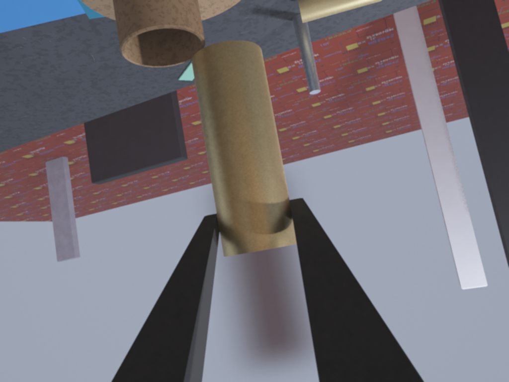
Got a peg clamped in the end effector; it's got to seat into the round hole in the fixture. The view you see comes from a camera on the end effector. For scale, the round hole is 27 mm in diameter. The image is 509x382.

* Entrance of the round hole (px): (163, 48)
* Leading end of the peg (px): (226, 57)
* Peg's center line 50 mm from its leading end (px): (249, 187)
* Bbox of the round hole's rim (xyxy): [124, 28, 201, 66]
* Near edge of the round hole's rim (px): (157, 29)
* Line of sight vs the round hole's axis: 62.5 degrees
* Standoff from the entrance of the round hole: 2.6 mm
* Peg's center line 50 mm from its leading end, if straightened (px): (250, 186)
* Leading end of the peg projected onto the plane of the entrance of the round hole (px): (225, 51)
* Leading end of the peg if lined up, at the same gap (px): (164, 55)
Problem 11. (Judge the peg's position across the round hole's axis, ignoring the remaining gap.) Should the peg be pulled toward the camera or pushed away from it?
pulled
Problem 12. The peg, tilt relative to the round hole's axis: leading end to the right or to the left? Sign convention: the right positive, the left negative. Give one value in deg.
0.4
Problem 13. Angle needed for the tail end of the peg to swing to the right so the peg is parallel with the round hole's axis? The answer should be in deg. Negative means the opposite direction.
0.4
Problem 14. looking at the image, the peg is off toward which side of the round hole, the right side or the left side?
the right side
